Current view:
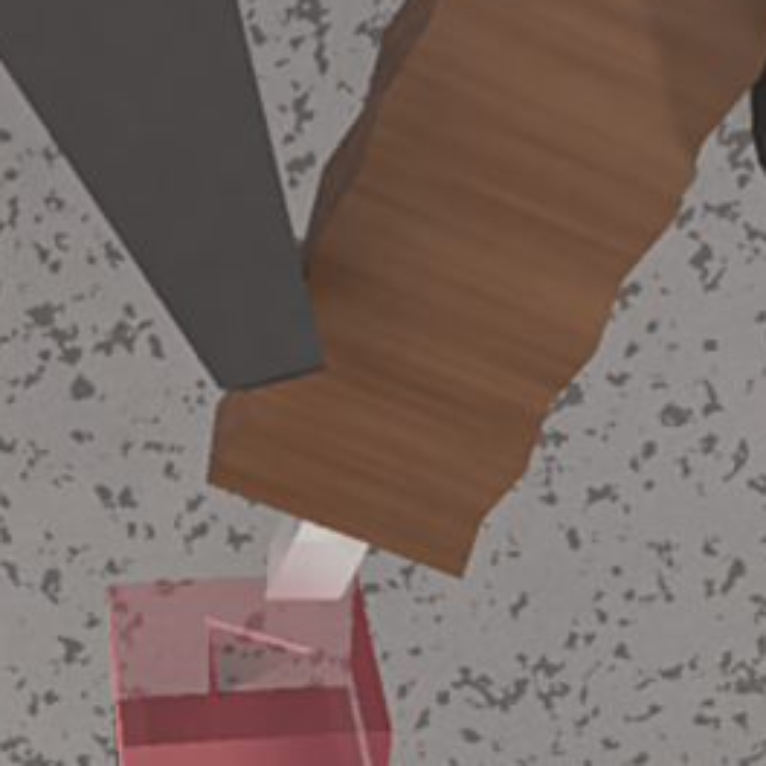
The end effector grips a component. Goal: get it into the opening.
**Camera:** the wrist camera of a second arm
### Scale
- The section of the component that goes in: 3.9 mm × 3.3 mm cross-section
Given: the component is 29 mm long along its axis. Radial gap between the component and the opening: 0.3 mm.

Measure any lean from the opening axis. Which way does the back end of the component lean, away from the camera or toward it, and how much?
Away from the camera, 4 degrees.
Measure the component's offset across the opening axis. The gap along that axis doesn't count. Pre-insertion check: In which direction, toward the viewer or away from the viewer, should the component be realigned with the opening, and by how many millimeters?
Away from the viewer, 1.1 mm
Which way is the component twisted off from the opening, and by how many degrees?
Clockwise, 10°
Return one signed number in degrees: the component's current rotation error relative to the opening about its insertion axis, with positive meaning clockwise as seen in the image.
10
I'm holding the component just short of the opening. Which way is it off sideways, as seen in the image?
Right.
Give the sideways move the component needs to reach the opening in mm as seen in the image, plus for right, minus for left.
-1.9 mm
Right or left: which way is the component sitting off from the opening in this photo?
right
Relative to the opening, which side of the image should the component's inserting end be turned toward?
Right
